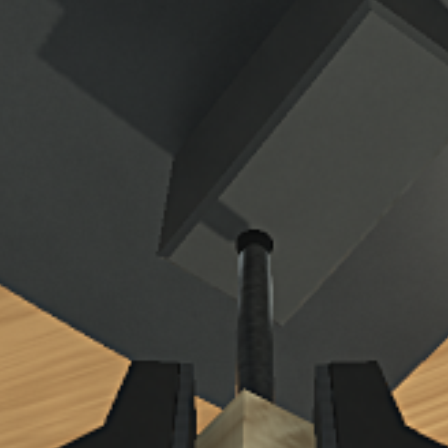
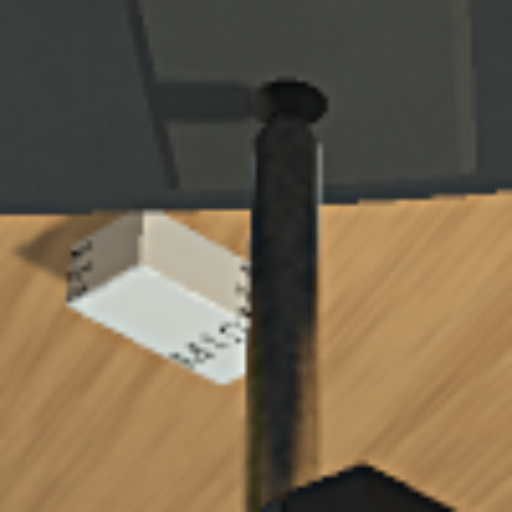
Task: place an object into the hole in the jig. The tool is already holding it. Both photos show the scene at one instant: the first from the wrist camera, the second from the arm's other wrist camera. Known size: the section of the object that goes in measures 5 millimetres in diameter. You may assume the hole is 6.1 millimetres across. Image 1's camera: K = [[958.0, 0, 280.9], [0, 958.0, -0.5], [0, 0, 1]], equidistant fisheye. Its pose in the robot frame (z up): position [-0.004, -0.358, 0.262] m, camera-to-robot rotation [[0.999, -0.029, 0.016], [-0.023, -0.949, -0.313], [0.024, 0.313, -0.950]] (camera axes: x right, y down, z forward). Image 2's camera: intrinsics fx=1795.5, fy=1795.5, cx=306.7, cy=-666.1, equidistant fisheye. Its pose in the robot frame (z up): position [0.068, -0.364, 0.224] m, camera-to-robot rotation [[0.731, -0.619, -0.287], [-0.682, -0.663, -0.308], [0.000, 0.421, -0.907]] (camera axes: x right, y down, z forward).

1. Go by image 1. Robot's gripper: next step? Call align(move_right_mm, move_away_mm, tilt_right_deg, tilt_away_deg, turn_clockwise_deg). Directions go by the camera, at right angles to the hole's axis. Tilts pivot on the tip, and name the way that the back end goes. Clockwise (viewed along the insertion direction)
align(-0.1, 0.3, 0, 0, 0)

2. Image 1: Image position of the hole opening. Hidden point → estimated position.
(254, 245)

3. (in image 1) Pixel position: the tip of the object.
(254, 248)

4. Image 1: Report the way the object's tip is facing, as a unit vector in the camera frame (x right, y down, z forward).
[-0.02, -0.31, 0.95]

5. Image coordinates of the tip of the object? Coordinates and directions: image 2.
(285, 117)

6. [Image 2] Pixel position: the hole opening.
(288, 105)

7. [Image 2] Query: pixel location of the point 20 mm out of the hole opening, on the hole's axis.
(285, 316)

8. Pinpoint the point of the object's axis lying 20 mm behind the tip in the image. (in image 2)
(283, 332)

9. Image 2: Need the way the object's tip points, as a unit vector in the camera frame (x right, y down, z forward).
[0.00, -0.42, 0.91]

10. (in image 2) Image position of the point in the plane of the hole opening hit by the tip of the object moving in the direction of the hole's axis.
(286, 102)

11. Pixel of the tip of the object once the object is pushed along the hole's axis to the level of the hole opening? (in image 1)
(254, 243)
